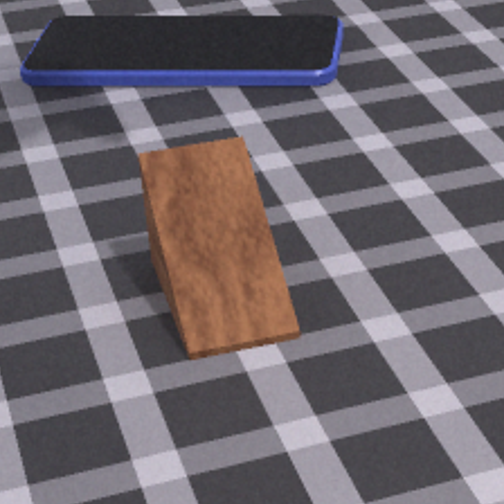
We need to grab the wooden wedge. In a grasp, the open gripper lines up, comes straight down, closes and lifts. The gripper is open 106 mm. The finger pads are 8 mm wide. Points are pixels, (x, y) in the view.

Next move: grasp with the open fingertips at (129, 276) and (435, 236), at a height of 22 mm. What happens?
The fingers miss it, and close on air.
